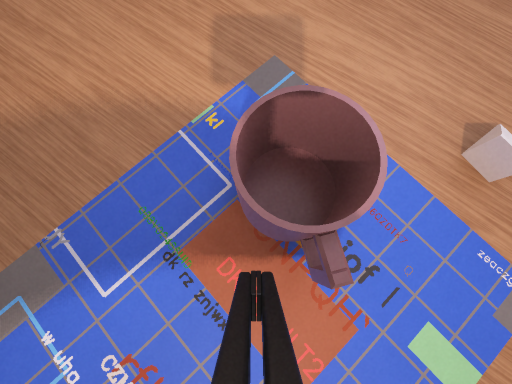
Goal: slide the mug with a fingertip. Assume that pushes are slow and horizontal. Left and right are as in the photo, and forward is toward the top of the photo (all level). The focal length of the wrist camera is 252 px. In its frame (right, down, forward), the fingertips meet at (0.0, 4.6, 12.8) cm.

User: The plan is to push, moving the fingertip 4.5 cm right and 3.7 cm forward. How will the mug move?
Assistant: It slides, and turns counterclockwise by about 25° (seen from above).
